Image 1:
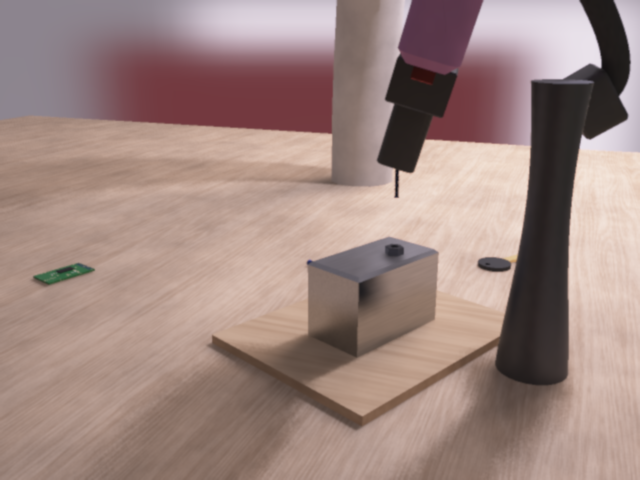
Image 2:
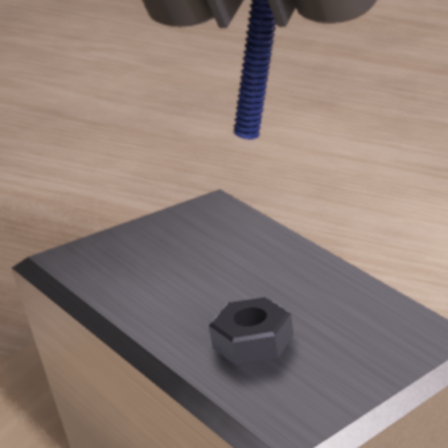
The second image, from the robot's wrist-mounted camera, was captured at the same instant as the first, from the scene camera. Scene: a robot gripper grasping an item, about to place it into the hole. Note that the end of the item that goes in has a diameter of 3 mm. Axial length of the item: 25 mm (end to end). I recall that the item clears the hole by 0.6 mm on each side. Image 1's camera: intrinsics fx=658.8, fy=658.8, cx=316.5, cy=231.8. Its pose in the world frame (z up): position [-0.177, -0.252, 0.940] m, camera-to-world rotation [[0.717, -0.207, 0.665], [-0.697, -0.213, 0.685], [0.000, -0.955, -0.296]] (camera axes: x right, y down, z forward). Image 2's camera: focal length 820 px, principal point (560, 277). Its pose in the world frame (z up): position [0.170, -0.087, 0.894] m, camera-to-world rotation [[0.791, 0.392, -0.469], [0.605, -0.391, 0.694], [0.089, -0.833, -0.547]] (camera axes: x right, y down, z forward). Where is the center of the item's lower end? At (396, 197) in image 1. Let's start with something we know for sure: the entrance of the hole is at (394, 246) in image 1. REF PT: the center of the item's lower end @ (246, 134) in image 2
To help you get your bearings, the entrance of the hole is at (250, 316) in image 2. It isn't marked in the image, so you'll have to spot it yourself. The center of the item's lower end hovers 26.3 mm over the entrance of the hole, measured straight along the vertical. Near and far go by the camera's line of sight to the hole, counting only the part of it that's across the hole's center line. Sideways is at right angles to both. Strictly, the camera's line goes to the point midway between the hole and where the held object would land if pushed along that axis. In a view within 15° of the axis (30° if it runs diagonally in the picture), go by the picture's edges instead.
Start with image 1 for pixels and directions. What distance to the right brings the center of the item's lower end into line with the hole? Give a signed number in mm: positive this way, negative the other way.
-0.1

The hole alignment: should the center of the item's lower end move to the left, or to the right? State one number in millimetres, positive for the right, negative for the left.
-0.1

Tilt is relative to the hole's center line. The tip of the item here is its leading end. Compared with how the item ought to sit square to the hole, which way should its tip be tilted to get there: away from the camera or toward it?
Away from the camera

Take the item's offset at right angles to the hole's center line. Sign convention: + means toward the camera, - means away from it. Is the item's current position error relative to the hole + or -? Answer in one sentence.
The error is -.

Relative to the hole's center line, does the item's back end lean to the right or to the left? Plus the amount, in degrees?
0.9 degrees left
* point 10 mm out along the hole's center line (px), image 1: (395, 228)
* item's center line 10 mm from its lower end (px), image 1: (396, 179)
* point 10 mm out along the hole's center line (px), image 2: (240, 252)
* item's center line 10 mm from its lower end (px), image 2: (257, 52)
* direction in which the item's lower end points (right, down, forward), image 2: [-0.32, 0.80, 0.50]
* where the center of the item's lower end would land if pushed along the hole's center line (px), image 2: (270, 318)
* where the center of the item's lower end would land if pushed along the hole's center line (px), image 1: (394, 244)
